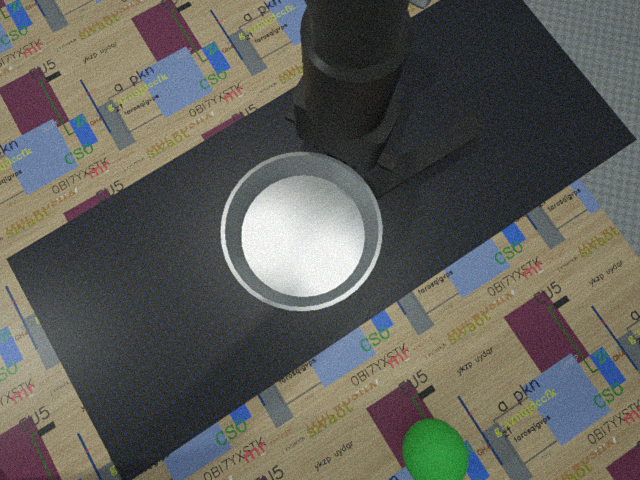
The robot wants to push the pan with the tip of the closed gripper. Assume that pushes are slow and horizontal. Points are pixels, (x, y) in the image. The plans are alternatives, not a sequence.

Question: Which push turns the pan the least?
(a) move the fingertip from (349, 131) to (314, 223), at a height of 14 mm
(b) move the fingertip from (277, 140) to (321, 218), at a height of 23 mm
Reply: (a)

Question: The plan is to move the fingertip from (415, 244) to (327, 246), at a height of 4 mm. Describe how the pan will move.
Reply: It slides, and turns clockwise by about 10° (seen from above).

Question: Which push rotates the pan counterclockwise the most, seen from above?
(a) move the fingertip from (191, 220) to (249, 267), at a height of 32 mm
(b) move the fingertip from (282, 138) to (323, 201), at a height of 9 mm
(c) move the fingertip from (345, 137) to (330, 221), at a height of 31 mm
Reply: (a)
